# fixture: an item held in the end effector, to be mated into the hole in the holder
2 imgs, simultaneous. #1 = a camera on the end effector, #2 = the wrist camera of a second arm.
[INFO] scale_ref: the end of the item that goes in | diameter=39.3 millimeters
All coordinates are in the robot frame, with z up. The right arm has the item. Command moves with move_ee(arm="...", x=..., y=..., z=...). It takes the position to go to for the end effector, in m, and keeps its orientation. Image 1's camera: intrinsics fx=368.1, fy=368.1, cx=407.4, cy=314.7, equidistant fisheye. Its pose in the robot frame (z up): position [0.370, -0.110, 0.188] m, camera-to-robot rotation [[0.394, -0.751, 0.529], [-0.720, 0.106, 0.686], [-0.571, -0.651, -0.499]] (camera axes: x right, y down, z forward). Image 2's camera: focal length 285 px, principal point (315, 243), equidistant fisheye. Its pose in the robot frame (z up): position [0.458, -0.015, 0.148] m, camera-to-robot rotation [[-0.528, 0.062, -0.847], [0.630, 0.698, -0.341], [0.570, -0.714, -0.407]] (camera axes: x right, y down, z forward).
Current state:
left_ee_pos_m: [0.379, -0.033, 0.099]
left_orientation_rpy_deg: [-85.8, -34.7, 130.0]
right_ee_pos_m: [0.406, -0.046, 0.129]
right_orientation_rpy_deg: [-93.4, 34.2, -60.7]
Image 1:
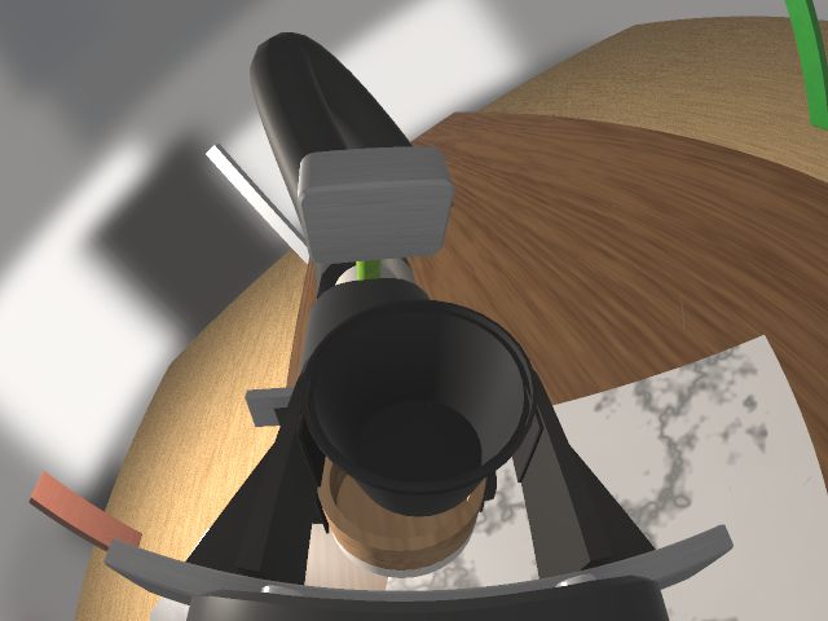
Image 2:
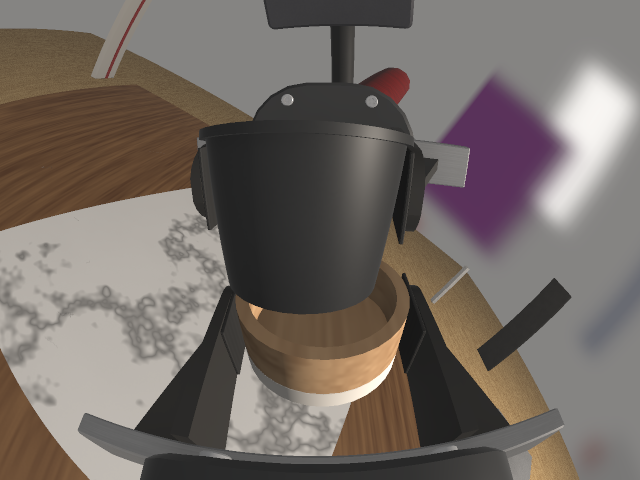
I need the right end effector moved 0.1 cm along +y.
move_ee(arm="right", x=0.406, y=-0.045, z=0.129)
